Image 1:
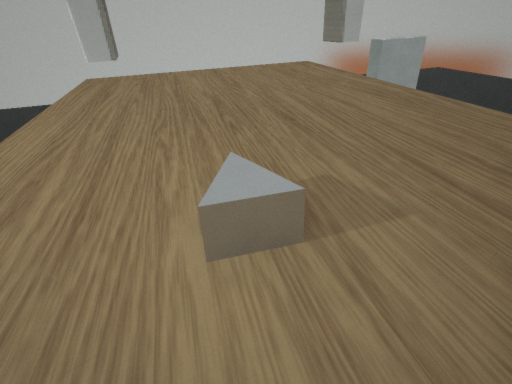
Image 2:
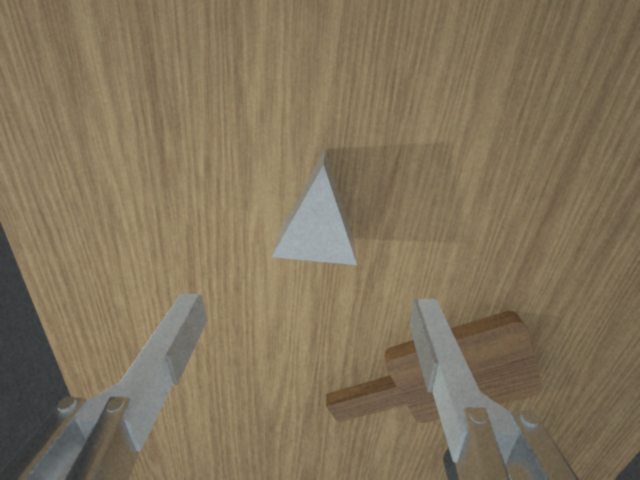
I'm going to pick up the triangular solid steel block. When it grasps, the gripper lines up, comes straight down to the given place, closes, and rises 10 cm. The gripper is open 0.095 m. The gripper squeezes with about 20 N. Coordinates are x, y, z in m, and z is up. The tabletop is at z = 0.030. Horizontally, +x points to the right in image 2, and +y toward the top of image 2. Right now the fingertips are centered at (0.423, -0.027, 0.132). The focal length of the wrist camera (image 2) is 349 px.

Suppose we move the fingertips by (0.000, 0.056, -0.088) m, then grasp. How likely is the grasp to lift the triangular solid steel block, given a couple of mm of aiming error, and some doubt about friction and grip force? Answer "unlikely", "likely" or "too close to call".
unlikely
